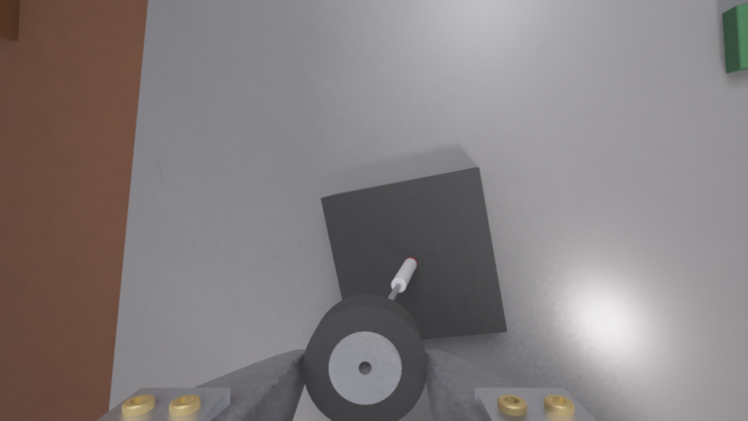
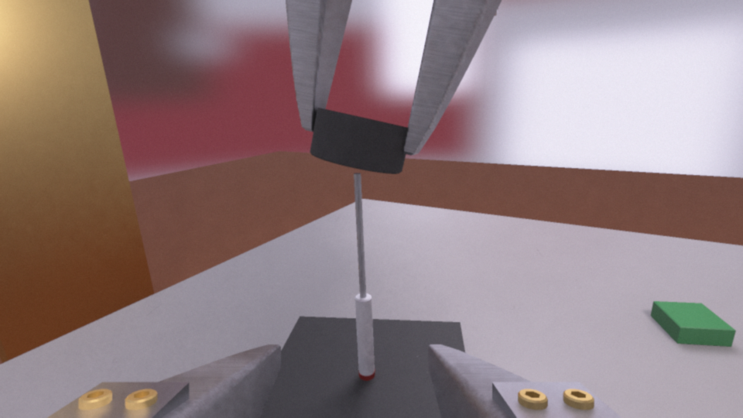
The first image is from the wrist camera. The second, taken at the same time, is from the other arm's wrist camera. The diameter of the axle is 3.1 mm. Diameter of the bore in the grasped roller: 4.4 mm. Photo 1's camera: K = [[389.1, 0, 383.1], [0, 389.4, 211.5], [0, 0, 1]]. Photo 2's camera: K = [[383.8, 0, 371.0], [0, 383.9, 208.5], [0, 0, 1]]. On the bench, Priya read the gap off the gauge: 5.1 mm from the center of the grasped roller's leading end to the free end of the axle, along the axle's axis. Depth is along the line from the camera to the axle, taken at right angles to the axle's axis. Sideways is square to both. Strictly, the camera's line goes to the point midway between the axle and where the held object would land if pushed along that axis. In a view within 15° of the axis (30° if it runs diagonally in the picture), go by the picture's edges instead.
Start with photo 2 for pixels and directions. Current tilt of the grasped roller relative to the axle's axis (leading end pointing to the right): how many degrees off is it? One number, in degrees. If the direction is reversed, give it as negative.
-14.5
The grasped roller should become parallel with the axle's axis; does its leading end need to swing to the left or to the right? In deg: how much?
Right, 14.5°
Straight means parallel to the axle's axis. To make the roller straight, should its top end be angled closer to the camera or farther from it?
It should be angled closer to the camera.
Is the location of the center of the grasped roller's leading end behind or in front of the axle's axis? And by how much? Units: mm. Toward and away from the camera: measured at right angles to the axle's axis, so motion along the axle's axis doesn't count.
In front, 1.9 mm
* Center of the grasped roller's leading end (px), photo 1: (367,347)
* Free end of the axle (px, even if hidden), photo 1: (369,336)
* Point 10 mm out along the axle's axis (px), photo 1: (362,348)
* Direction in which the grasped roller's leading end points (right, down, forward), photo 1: [0.00, 0.00, 1.00]
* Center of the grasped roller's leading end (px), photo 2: (355,162)
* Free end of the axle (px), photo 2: (357,173)
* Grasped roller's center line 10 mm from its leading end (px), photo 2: (360,139)
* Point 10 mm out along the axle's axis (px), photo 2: (356,150)
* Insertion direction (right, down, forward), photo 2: [0.04, 0.96, 0.29]
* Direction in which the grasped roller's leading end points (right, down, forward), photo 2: [-0.21, 0.95, 0.22]
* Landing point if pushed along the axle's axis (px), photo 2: (356,174)
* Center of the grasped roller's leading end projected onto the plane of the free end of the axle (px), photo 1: (370,341)
